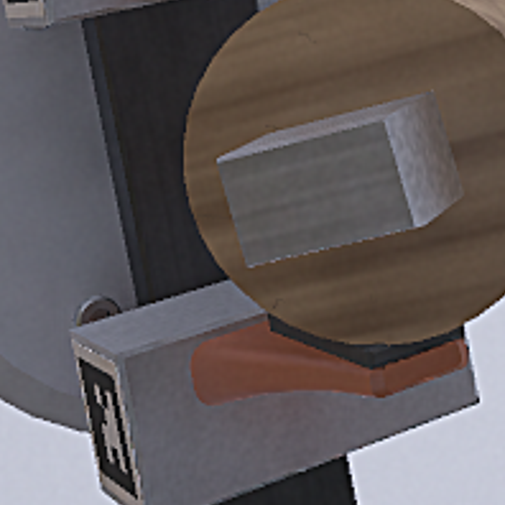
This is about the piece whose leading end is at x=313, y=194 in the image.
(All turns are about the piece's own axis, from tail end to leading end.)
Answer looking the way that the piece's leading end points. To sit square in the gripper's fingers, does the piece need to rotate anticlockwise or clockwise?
Anticlockwise
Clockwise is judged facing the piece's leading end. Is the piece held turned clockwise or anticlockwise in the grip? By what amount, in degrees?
Anticlockwise, 6°
